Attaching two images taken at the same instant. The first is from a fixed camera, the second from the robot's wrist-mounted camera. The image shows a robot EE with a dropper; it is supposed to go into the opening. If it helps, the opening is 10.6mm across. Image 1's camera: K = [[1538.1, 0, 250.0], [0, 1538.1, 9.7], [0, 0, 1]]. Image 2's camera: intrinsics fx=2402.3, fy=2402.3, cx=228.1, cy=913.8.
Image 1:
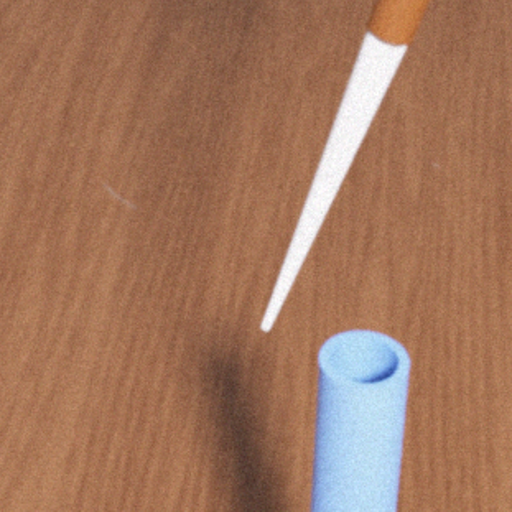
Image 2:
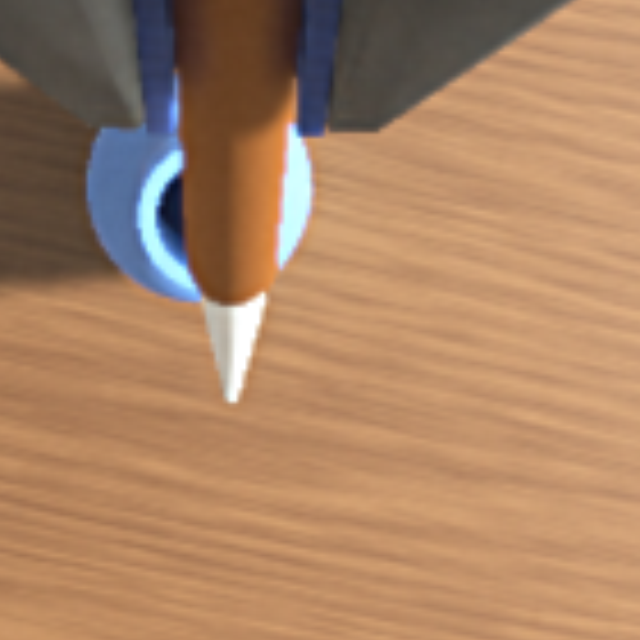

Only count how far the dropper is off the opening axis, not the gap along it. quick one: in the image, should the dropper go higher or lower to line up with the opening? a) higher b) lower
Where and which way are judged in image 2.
a
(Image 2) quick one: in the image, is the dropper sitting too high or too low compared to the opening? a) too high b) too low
b
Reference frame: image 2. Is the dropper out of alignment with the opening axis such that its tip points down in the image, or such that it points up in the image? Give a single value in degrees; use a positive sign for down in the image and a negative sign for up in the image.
18
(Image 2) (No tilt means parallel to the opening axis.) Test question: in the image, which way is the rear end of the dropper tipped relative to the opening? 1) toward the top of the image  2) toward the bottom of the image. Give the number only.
1
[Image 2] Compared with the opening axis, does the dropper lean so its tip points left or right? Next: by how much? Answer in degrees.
Right, 2 degrees
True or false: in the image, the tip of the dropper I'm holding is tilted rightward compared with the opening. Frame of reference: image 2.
True
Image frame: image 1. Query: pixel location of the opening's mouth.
x=364, y=360
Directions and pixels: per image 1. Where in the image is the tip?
x=265, y=327
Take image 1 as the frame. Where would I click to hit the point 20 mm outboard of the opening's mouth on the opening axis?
x=372, y=253
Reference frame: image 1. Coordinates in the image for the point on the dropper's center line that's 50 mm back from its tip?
x=387, y=37
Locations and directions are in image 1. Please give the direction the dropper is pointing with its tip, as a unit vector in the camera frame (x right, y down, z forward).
[-0.33, 0.87, 0.38]
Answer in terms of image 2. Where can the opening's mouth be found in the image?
x=211, y=217
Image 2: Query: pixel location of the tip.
x=230, y=395
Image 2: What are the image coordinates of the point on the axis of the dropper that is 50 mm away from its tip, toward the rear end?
x=232, y=263
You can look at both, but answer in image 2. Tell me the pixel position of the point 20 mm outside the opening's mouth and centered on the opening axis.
x=216, y=230
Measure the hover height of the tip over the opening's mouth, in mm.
8.5 mm
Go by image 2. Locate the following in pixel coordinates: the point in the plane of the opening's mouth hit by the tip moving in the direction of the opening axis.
x=227, y=384
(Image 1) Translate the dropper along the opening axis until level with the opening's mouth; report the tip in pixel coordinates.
x=263, y=372
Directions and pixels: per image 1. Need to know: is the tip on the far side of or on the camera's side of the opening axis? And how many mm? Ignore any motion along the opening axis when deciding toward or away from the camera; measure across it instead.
Camera's side, 4.5 mm
